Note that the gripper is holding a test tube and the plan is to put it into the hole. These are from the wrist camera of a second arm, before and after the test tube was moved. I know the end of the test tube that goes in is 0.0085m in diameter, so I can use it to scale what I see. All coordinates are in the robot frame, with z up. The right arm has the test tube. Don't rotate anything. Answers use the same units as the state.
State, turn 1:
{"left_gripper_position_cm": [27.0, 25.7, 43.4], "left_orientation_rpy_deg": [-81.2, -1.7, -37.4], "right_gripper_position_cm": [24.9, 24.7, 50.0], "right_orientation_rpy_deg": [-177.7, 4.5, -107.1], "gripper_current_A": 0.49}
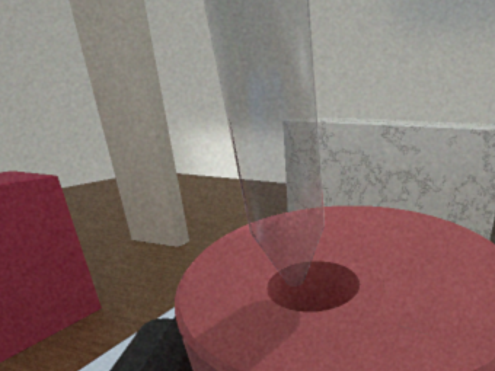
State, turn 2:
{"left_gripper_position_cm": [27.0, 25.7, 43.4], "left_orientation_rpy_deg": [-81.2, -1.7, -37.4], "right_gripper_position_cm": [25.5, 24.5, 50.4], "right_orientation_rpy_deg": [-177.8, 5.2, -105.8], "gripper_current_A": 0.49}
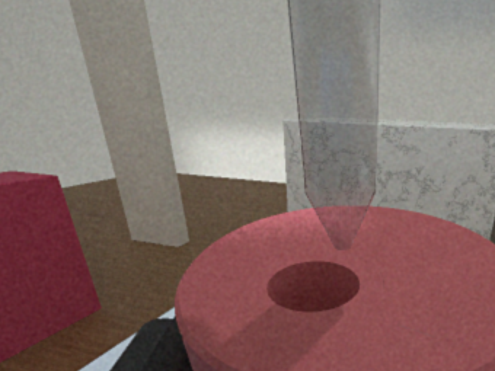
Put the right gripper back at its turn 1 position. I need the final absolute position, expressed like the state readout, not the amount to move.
[24.9, 24.7, 50.0]
